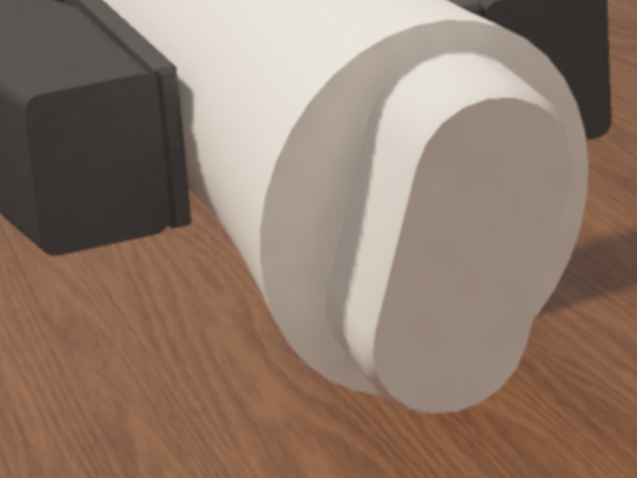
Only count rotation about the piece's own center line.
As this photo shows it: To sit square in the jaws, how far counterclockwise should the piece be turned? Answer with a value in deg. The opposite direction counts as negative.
18
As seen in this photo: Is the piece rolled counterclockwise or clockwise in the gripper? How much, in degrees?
Clockwise, 18 degrees
